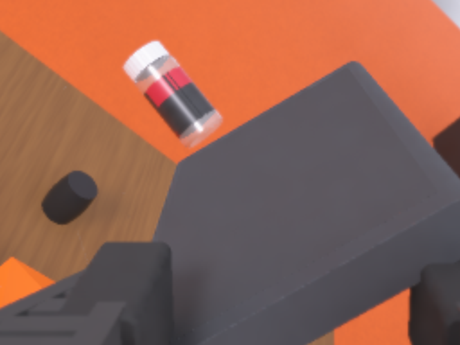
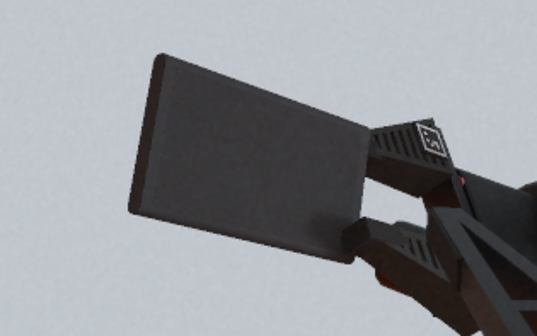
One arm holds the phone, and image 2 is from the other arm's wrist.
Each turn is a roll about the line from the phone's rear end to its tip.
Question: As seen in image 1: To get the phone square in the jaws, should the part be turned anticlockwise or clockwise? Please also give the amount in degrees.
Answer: 30° clockwise
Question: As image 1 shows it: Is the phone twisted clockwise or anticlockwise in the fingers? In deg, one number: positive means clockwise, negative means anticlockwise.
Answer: -30
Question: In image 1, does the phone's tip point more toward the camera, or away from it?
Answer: away
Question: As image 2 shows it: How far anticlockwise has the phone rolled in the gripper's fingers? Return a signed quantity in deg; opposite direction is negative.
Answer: -30
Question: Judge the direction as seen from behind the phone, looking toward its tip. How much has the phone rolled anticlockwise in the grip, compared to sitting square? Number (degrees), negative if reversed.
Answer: 30
